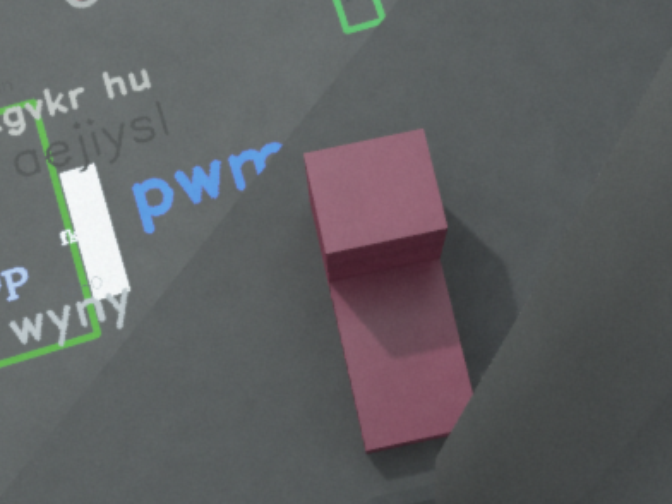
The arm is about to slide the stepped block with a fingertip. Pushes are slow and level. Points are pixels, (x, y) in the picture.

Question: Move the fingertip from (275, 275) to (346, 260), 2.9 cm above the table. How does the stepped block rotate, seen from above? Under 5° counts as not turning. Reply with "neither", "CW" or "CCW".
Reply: neither
